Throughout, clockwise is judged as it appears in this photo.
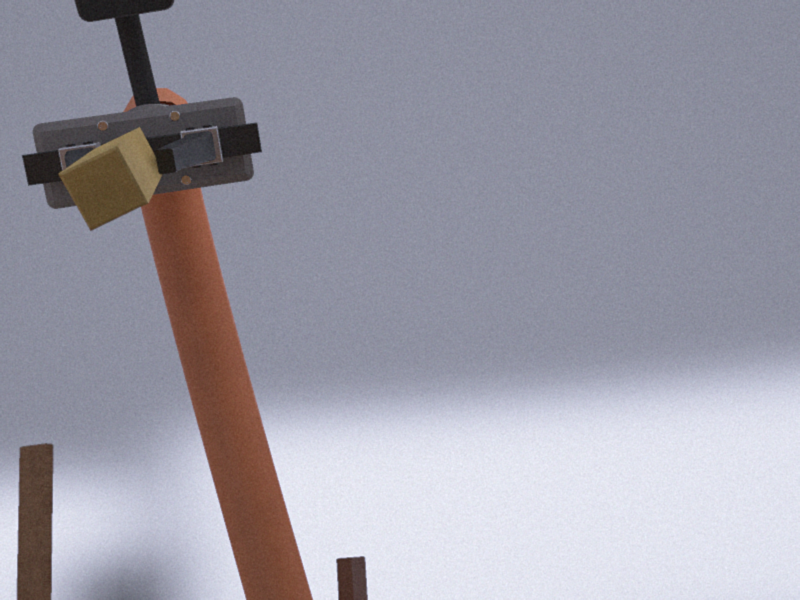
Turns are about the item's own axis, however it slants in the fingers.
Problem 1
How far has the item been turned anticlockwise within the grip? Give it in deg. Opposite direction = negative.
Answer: 18
